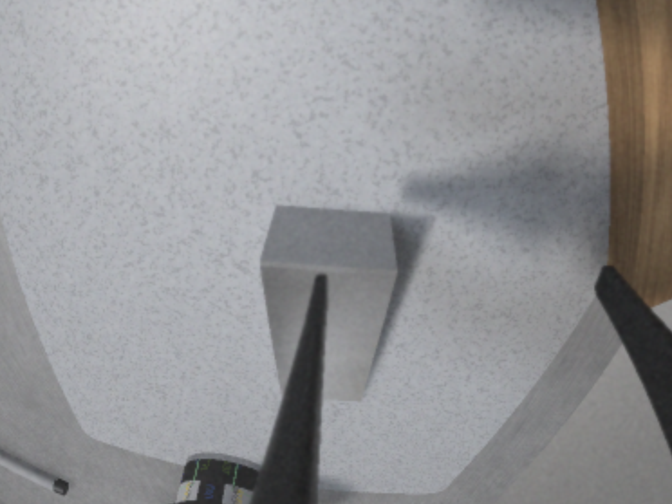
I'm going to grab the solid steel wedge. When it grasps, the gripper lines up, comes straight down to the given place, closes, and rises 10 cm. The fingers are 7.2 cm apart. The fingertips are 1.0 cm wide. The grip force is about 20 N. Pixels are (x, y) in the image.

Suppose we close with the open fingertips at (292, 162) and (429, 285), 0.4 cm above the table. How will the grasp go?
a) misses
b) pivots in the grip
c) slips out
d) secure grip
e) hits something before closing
c
